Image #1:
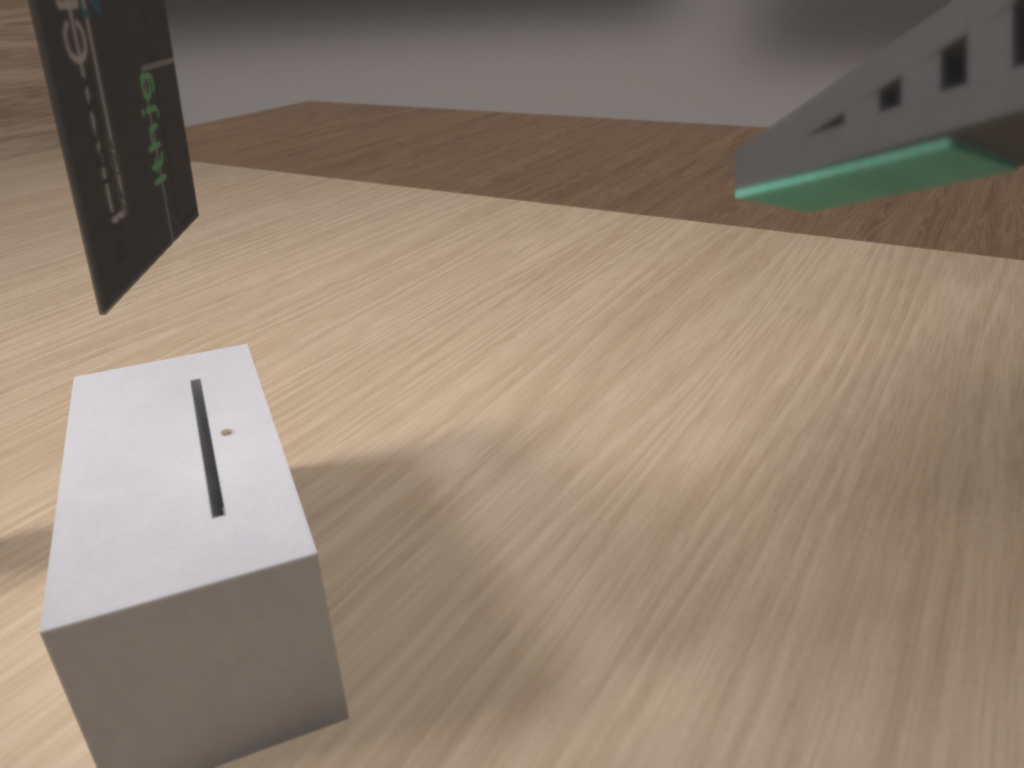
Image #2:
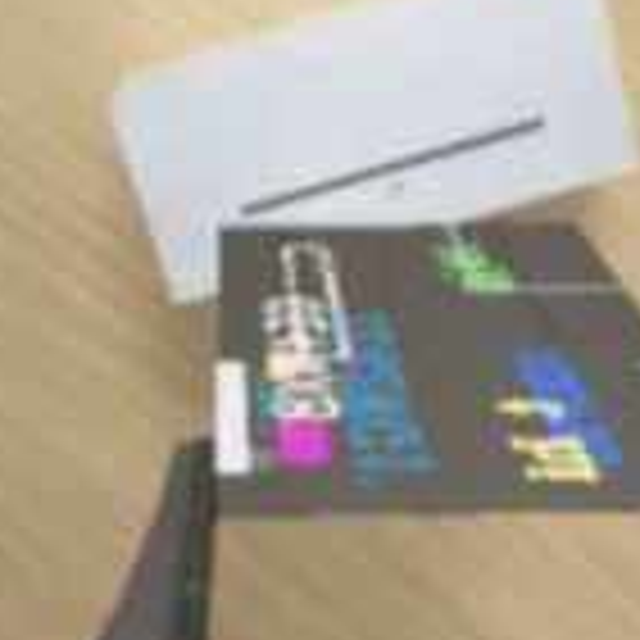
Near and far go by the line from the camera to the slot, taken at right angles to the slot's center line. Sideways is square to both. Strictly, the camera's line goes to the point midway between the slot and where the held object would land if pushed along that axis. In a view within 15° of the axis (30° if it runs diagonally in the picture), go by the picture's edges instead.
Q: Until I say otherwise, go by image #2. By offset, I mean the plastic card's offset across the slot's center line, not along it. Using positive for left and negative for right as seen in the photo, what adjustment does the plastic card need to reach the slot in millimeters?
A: -2.7 mm
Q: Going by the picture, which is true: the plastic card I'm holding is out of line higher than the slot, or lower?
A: lower
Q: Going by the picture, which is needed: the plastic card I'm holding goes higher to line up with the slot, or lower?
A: higher
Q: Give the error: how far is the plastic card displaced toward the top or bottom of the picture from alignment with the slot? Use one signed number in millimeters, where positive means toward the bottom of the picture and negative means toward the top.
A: +0.8 mm
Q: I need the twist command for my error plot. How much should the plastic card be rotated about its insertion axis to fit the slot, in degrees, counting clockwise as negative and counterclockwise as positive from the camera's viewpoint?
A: 17°
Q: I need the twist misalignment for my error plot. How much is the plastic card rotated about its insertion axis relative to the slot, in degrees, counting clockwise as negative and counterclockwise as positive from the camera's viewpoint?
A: -17°
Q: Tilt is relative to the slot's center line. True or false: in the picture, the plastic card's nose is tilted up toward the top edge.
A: True
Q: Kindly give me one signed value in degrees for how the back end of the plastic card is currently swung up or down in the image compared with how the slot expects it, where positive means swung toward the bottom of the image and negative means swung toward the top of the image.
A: +3°
